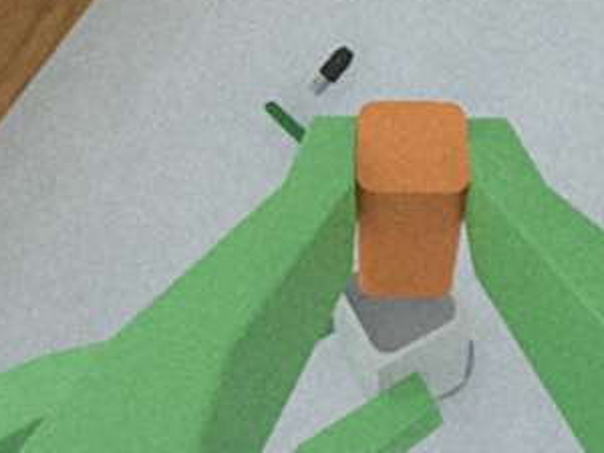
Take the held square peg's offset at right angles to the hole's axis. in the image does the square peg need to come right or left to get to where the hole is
left
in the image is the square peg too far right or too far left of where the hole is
too far right
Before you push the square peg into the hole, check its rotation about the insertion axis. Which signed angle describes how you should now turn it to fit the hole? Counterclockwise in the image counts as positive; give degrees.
+29°
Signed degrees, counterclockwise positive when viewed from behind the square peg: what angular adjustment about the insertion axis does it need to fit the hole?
+29
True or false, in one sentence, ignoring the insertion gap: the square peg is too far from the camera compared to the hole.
True, it is too far from the camera.
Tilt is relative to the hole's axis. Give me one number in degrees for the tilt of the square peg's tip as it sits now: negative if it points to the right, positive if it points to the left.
+2°
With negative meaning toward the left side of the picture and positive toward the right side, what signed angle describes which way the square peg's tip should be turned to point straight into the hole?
+2°
